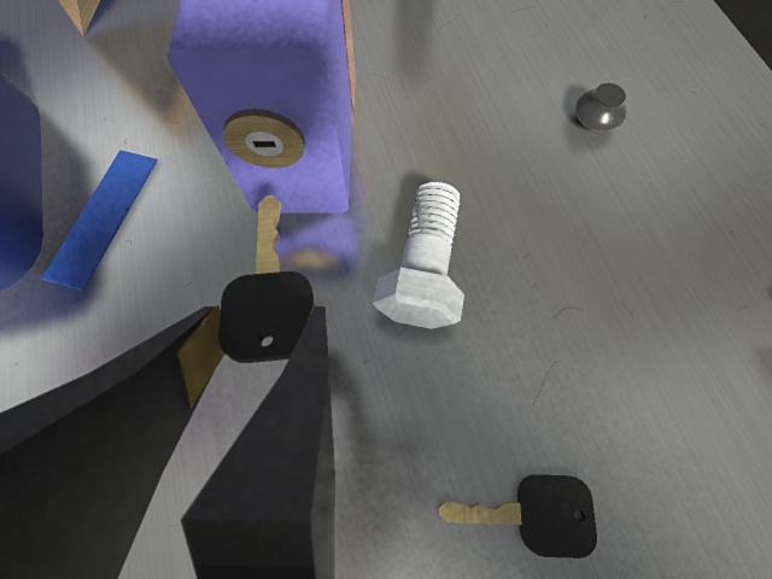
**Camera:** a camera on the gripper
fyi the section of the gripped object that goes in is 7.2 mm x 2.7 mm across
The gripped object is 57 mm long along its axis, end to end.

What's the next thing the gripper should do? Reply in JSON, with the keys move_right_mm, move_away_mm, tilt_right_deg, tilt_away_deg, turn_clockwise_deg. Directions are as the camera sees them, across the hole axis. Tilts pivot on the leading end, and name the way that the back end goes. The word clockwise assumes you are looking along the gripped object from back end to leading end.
{"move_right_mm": -4.0, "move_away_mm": 1.4, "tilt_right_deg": -4, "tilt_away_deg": 7, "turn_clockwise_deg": 0}
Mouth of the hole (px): x=264, y=144
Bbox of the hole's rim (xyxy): [252, 141, 276, 147]
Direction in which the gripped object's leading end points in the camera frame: [-0.10, -0.89, 0.44]

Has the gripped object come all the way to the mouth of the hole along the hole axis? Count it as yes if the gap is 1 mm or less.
No
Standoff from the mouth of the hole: 22.5 mm
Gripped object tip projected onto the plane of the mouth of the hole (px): x=276, y=144
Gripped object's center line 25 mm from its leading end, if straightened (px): x=263, y=265
